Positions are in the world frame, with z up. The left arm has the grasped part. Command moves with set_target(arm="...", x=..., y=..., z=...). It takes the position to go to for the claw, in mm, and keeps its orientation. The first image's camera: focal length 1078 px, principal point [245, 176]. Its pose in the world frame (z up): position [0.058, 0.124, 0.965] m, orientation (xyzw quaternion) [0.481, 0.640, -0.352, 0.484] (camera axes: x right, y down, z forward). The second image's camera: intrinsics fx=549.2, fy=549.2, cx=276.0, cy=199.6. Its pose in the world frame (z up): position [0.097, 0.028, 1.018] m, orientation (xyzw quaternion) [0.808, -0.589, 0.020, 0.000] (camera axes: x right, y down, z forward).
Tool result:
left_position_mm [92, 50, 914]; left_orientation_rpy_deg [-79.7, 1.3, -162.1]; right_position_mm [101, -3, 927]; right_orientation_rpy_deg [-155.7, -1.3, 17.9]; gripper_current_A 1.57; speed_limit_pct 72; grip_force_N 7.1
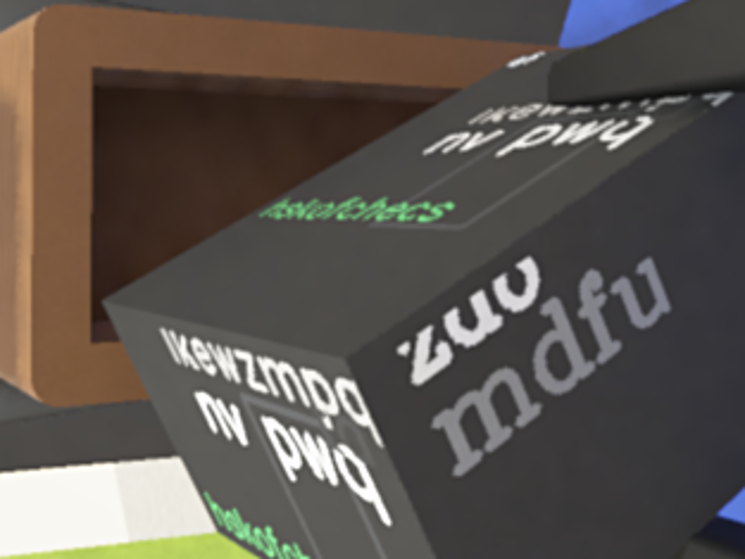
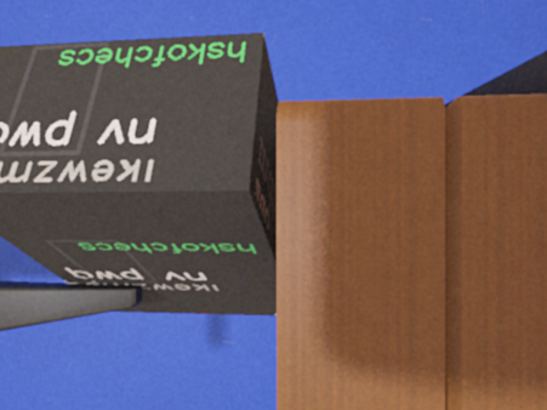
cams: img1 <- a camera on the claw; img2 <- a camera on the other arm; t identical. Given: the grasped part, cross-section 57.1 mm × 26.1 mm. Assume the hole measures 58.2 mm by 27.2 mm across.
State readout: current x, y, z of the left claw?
[92, 50, 914]
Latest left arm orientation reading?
[-79.7, 1.3, -162.1]
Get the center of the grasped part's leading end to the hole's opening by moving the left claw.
set_target(arm="left", x=86, y=44, z=916)
